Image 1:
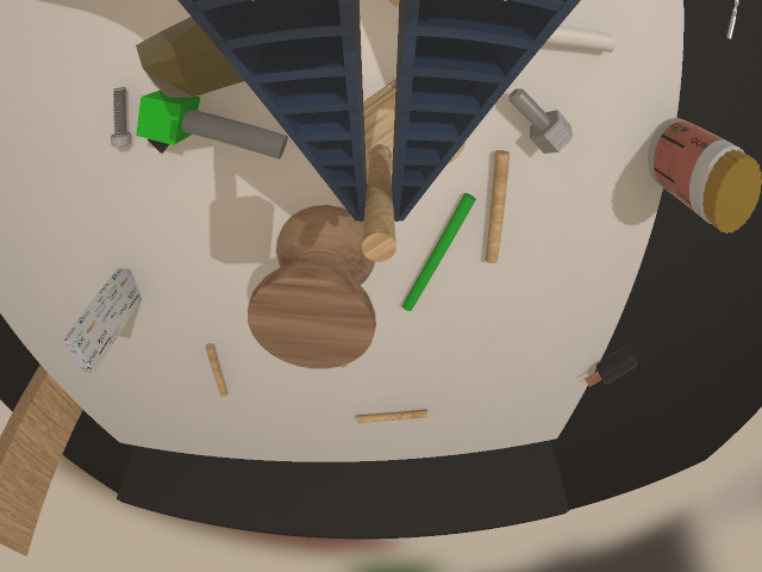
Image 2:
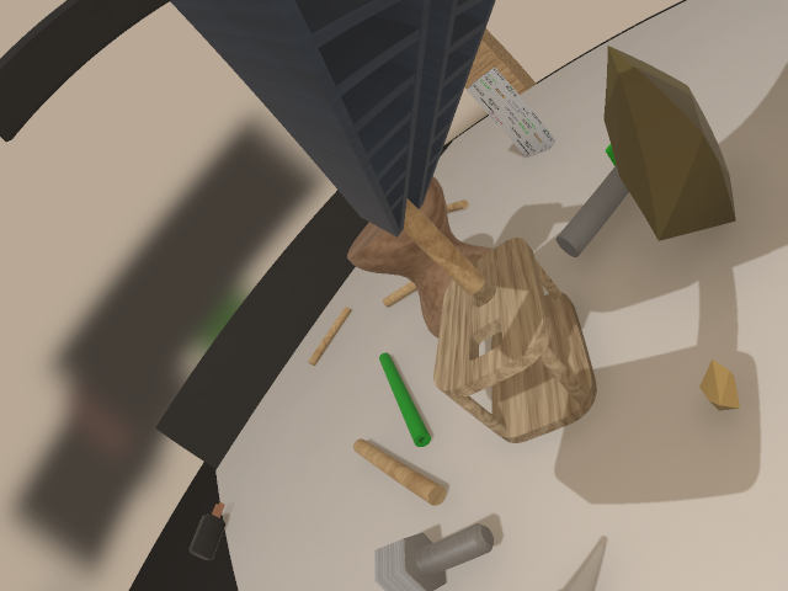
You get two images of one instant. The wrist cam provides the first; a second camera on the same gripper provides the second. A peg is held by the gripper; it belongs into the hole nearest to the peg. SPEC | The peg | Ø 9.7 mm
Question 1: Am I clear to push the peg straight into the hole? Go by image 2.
Yes. It's lined up and straight, so guide it straight in.
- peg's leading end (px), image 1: [379, 158]
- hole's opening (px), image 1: [379, 155]
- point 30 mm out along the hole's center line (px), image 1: [379, 175]
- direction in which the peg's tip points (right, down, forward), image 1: [0.00, -0.64, 0.76]
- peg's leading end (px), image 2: [475, 285]
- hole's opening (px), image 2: [484, 295]
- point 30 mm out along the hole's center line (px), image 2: [435, 244]
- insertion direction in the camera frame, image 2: [0.71, 0.62, 0.33]
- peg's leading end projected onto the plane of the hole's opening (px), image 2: [484, 295]
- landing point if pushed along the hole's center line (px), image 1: [379, 155]
